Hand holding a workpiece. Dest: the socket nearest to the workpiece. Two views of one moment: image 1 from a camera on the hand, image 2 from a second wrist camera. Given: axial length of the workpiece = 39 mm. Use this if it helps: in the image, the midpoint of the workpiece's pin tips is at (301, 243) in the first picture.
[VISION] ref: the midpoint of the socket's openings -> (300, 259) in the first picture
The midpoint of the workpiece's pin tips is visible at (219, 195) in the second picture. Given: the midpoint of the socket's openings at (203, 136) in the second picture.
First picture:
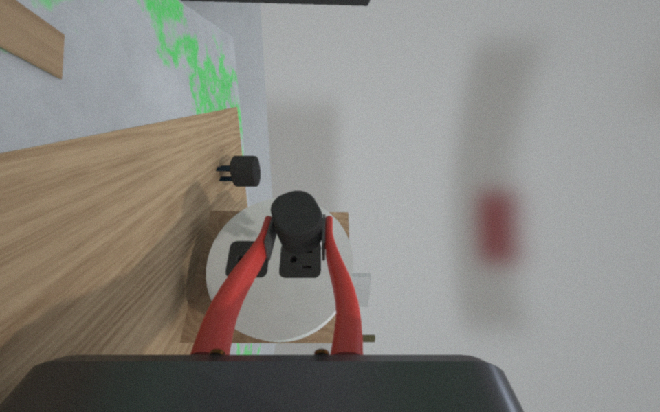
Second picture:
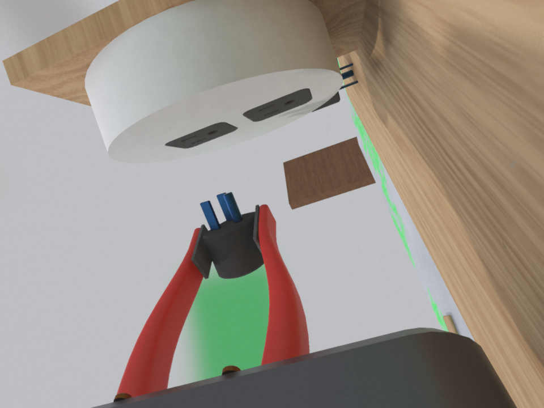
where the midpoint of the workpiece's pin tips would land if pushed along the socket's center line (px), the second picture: (200, 138)
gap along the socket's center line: 3.1 cm
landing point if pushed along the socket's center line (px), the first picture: (303, 257)
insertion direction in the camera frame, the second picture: [-0.32, -0.95, -0.03]
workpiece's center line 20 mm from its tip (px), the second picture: (234, 231)
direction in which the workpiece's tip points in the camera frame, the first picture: [-0.01, 0.60, 0.80]
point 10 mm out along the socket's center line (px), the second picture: (209, 155)
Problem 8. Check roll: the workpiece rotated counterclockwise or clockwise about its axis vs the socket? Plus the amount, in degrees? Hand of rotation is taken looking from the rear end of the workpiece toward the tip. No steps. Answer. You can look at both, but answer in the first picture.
26.1° counterclockwise
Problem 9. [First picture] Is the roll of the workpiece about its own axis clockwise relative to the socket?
no
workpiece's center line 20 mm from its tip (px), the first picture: (298, 228)
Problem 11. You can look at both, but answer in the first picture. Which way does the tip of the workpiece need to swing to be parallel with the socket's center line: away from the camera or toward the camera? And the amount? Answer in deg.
8.0° away
